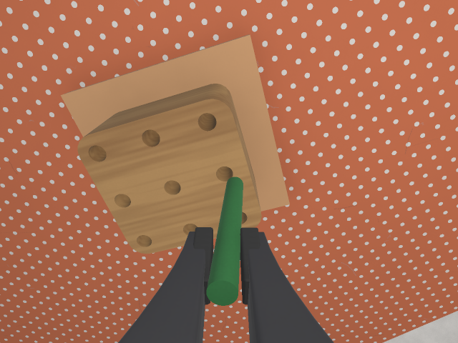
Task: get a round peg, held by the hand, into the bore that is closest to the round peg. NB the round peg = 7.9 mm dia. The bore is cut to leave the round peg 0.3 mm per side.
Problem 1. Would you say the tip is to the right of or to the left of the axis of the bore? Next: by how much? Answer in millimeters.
4.9 mm right
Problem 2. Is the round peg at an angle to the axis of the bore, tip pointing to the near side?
No
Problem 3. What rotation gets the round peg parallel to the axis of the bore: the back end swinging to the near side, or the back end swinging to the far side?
Far side
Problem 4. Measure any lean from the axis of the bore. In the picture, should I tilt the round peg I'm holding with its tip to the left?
Yes
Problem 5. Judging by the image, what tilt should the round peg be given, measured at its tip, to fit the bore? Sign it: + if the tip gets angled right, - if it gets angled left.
-4°
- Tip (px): (234, 184)
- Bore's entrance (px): (224, 174)
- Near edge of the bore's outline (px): (224, 166)
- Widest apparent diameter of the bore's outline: 17 px
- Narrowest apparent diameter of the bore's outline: 15 px
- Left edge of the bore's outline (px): (216, 174)
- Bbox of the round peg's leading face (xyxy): [226, 176, 243, 192]
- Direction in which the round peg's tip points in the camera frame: [0.06, -0.35, 0.94]
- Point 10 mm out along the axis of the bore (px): (224, 183)
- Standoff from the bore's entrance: 11.2 mm
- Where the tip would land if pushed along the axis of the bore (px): (234, 173)
